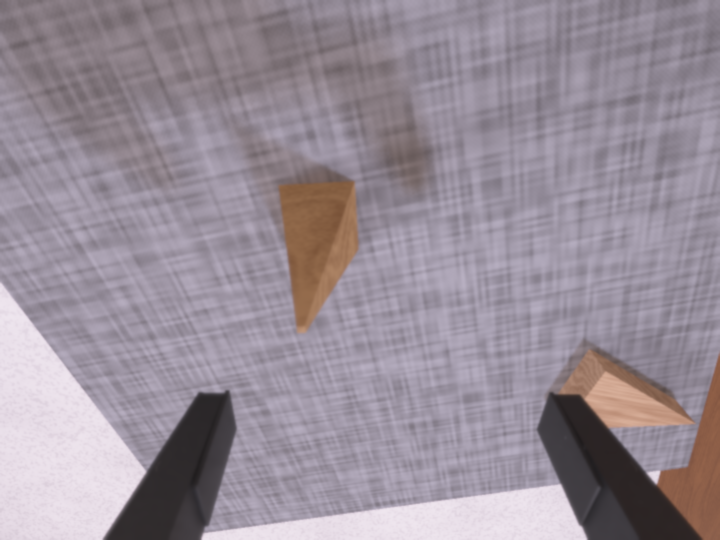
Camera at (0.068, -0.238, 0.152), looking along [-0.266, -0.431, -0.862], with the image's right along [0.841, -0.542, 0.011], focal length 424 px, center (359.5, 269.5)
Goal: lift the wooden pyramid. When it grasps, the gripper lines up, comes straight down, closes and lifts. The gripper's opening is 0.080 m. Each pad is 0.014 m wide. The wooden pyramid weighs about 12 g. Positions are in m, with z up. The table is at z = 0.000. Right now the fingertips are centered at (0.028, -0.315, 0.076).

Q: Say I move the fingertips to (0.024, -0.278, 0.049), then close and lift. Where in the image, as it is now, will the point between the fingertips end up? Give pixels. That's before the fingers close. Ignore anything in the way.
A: (303, 260)

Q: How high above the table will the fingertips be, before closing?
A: 0.049 m

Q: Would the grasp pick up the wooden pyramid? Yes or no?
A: Yes
